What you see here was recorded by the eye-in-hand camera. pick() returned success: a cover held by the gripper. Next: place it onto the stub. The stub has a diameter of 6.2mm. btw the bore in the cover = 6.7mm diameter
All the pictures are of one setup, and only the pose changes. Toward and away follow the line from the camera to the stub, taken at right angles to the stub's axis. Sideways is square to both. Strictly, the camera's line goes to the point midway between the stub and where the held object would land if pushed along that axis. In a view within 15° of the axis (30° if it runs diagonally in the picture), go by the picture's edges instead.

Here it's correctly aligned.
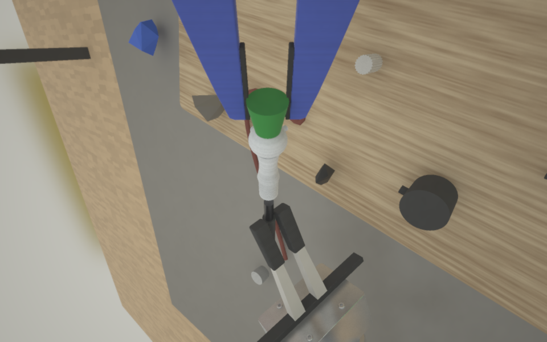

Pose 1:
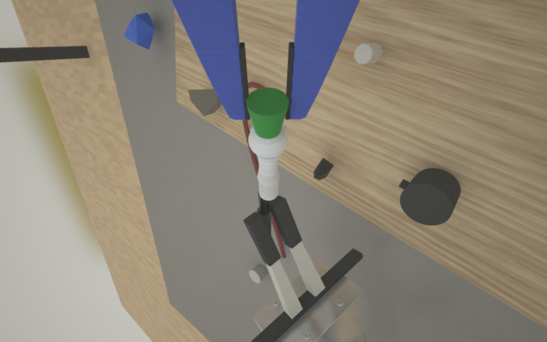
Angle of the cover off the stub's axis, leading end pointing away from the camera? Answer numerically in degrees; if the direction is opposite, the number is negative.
0
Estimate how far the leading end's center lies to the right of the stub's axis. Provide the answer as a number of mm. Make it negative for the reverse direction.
3
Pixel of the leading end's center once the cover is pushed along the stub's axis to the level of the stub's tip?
[268, 193]
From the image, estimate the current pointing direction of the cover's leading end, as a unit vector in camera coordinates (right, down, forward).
[-0.01, 0.59, 0.81]
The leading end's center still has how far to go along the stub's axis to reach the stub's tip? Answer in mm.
1 mm

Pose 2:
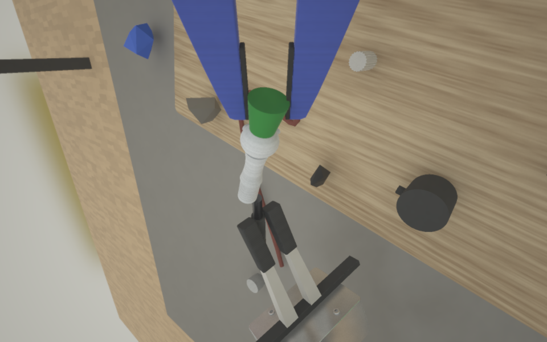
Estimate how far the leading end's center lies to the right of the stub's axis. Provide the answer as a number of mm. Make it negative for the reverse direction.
-5
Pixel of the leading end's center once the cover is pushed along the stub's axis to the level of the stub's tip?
[247, 198]
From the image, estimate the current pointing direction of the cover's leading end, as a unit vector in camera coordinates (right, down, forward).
[-0.20, 0.62, 0.76]
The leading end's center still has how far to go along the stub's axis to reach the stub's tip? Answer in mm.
3 mm

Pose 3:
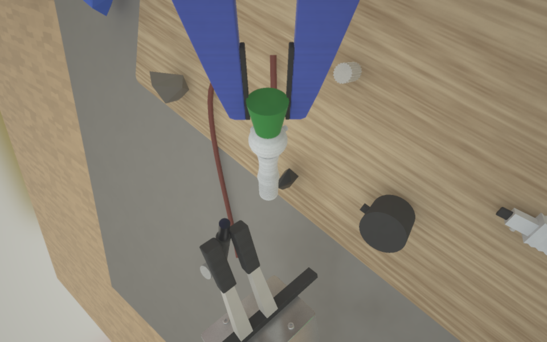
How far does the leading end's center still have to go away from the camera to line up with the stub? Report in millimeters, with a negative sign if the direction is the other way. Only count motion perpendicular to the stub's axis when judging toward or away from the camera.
-24
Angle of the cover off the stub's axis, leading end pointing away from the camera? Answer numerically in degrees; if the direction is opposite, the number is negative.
-2
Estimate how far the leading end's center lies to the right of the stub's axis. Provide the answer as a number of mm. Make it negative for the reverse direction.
20
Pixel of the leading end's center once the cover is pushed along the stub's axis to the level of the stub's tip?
[268, 194]
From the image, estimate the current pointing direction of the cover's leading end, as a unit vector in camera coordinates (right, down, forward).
[-0.01, 0.59, 0.81]
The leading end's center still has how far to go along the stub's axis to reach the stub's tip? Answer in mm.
2 mm

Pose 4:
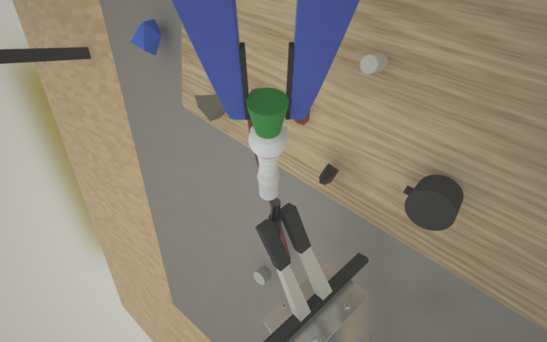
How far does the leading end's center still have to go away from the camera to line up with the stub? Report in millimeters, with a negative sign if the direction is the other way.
-1
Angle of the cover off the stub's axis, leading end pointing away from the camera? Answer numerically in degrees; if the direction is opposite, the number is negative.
0
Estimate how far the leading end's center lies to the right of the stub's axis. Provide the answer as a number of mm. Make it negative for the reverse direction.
-4
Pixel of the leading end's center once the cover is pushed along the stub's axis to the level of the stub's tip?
[268, 201]
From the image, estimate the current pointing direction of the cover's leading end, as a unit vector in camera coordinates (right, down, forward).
[-0.01, 0.59, 0.81]
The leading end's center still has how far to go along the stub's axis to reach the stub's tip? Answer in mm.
10 mm

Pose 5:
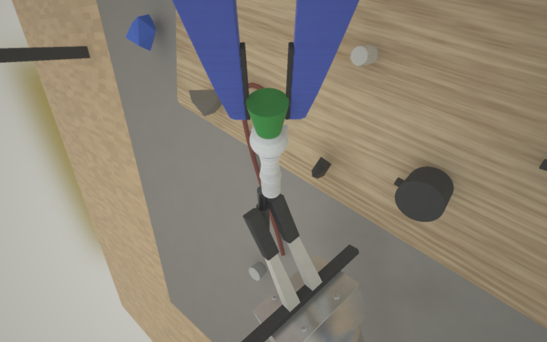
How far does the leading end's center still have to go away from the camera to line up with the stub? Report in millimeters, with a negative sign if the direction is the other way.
4
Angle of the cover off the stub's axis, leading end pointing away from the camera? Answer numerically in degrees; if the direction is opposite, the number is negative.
2
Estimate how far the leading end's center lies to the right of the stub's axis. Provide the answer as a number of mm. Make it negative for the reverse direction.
5
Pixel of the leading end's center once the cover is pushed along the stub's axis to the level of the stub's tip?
[271, 195]
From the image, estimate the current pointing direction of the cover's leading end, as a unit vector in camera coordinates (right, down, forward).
[0.02, 0.56, 0.83]
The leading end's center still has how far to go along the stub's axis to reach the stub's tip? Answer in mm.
6 mm

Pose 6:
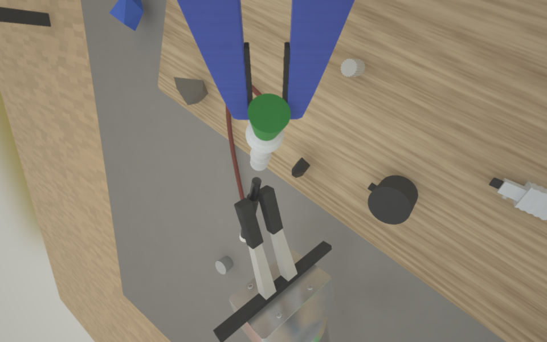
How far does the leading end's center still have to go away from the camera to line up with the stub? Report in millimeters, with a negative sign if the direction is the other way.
-5
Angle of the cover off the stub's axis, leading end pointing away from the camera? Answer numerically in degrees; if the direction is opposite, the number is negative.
22
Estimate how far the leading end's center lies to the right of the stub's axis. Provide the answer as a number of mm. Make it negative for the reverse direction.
-1
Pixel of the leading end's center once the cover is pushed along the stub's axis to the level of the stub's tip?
[256, 174]
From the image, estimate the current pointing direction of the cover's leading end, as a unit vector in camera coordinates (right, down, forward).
[-0.11, 0.24, 0.96]
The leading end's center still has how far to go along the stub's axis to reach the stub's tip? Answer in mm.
13 mm

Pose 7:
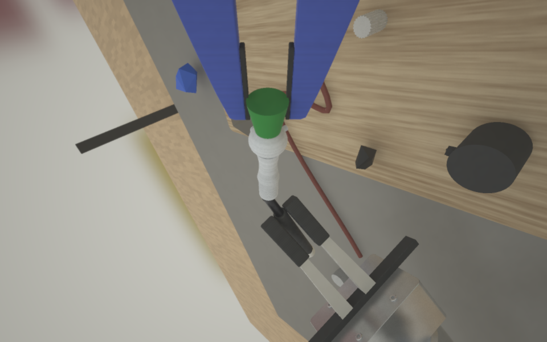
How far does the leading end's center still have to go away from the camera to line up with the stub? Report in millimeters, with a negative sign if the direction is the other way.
2
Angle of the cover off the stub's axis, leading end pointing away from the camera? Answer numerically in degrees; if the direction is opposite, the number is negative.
14
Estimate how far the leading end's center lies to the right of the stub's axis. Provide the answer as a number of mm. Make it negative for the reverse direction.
2
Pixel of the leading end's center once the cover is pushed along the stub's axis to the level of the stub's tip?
[271, 196]
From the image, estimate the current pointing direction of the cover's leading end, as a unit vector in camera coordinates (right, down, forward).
[-0.01, 0.59, 0.81]
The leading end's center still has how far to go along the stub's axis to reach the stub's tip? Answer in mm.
5 mm
